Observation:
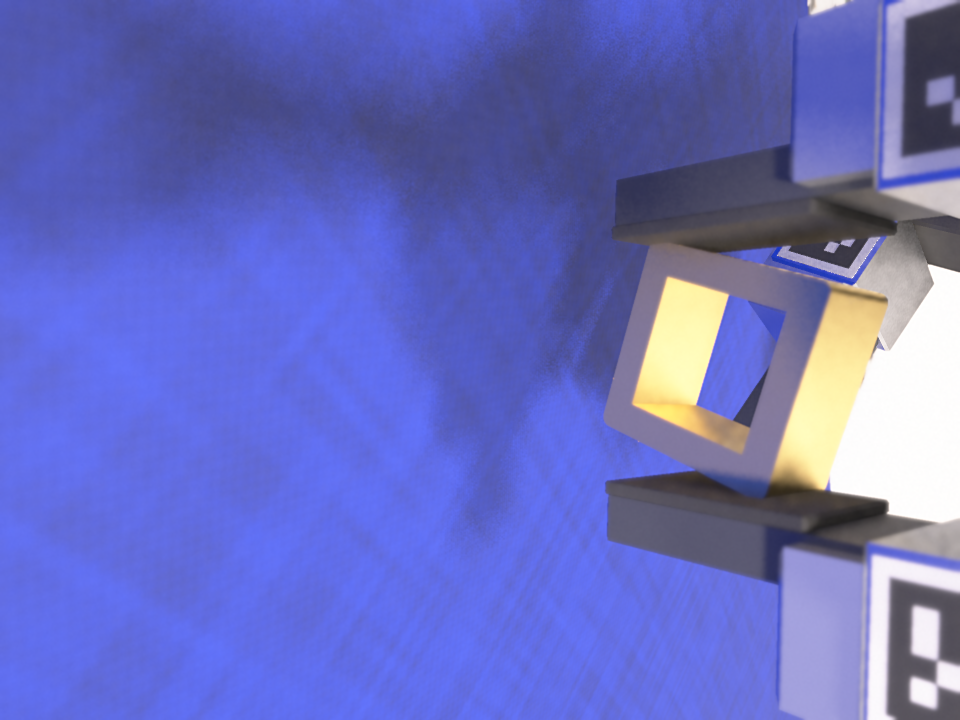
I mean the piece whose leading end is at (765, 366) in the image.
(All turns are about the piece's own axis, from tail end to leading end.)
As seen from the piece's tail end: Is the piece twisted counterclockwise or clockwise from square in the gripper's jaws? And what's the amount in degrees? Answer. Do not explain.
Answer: clockwise, 16°
